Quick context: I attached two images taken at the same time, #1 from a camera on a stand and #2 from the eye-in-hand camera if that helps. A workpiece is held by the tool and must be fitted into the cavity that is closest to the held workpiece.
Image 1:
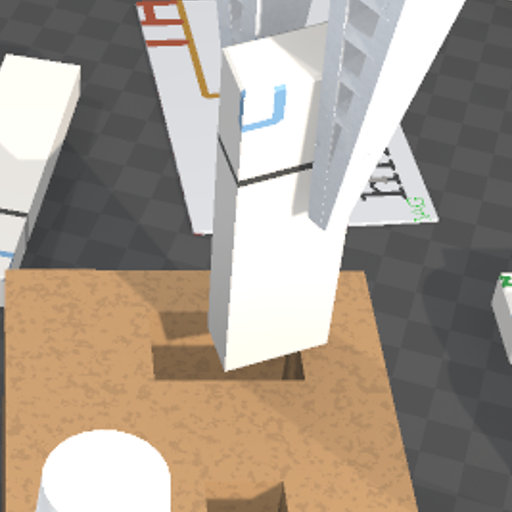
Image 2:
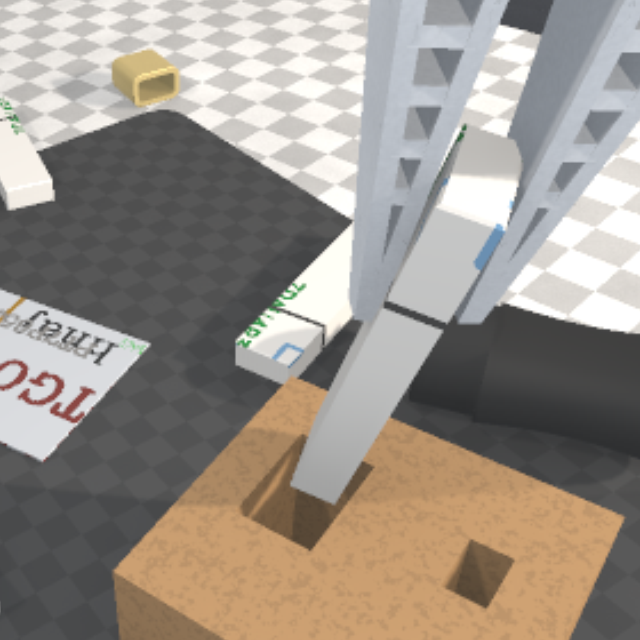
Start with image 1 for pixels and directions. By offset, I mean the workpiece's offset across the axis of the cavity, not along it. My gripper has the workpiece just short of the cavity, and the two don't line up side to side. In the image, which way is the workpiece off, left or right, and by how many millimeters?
Right, 6 mm

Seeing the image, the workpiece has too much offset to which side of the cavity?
The right

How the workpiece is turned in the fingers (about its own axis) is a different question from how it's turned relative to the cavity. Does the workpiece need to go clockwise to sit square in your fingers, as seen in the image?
No

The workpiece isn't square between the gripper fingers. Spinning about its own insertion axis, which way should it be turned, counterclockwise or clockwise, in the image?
counterclockwise

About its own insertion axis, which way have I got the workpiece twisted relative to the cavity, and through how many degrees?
Counterclockwise, through 14 degrees.

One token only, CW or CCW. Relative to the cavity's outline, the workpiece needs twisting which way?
CW

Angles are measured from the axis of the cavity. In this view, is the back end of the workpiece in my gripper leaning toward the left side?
Yes

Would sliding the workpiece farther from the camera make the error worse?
Yes

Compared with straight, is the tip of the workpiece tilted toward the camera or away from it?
The tip is tilted 16° away from the camera.
